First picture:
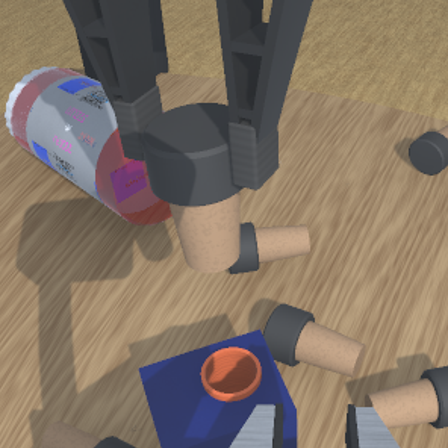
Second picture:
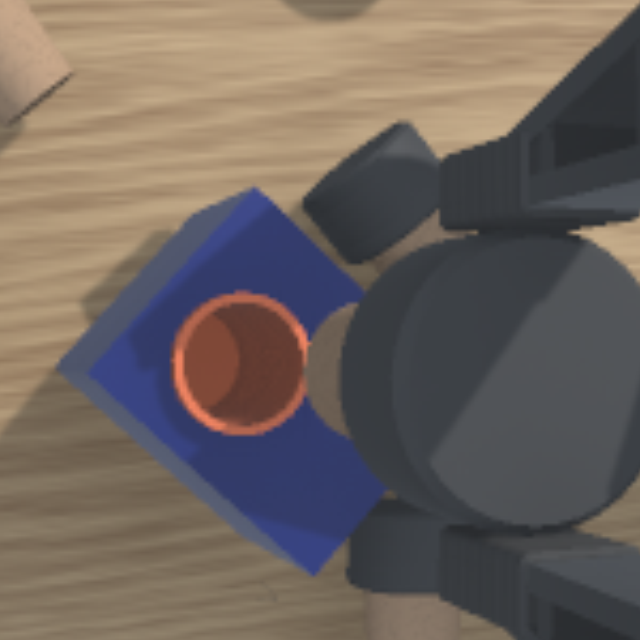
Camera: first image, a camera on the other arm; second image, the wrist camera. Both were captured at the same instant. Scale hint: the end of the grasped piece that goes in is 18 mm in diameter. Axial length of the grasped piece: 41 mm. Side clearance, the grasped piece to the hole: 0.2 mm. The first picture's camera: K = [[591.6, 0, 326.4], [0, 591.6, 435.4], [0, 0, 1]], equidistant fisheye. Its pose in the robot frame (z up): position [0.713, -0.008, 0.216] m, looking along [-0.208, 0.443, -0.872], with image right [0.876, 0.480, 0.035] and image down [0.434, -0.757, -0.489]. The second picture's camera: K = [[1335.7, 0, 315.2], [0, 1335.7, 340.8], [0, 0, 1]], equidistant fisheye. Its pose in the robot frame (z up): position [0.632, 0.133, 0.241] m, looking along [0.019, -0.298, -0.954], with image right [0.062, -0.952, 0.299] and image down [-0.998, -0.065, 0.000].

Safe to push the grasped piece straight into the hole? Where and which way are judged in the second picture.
Yes. It's lined up and straight, so slide it straight in.
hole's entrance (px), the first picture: (230, 371)
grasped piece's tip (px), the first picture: (212, 253)
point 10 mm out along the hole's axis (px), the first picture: (227, 354)
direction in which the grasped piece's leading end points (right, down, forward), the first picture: [-0.04, 0.49, 0.87]
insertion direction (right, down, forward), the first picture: [-0.03, 0.49, 0.87]
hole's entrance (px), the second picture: (243, 364)
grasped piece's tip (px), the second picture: (370, 371)
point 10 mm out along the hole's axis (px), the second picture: (261, 365)
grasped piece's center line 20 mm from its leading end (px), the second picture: (441, 375)
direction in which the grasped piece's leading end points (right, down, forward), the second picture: [-0.30, 0.00, 0.96]
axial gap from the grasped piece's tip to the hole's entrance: 56 mm
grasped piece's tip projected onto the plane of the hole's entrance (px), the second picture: (243, 363)
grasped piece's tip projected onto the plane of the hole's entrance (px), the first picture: (231, 371)
